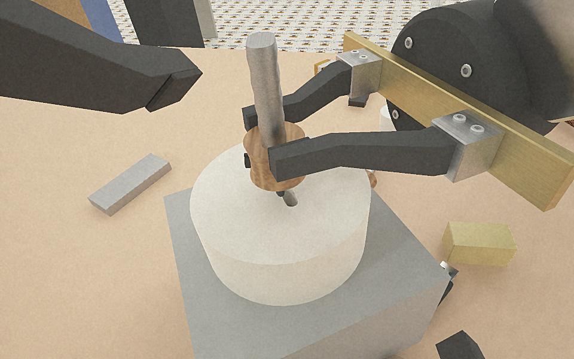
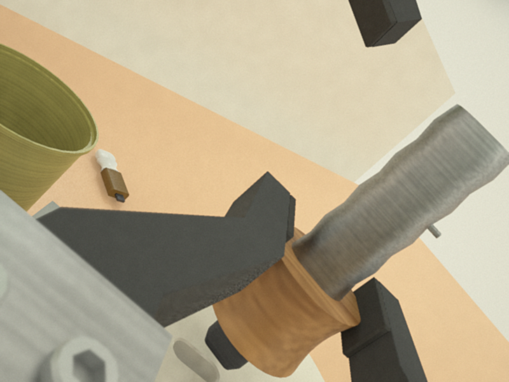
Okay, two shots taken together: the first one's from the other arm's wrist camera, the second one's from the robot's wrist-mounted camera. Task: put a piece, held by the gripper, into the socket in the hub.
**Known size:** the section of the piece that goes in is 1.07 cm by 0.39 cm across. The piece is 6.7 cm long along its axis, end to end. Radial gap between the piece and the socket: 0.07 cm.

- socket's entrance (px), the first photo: (288, 196)
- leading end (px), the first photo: (281, 190)
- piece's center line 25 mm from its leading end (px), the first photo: (275, 146)
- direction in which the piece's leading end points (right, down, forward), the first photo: [0.08, 0.72, 0.69]
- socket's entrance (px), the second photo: (196, 360)
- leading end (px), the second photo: (217, 353)
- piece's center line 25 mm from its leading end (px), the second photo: (302, 282)
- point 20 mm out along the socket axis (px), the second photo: (263, 304)
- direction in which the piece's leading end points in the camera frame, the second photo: [-0.69, 0.66, 0.30]
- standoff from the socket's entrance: 3 mm
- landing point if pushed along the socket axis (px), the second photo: (208, 360)
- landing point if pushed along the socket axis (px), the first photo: (281, 194)
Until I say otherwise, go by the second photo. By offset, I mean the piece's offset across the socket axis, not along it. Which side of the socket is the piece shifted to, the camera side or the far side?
The far side, 3 mm.
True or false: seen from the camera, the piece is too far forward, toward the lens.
False
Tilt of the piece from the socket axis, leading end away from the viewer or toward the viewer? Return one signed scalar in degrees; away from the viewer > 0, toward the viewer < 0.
0
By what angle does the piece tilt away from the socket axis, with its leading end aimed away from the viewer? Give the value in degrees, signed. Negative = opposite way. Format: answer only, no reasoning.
0
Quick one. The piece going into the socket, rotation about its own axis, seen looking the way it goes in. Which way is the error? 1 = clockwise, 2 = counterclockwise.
1
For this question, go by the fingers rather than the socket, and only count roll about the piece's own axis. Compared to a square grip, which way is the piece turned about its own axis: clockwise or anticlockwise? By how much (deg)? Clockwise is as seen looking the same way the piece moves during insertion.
23 deg clockwise
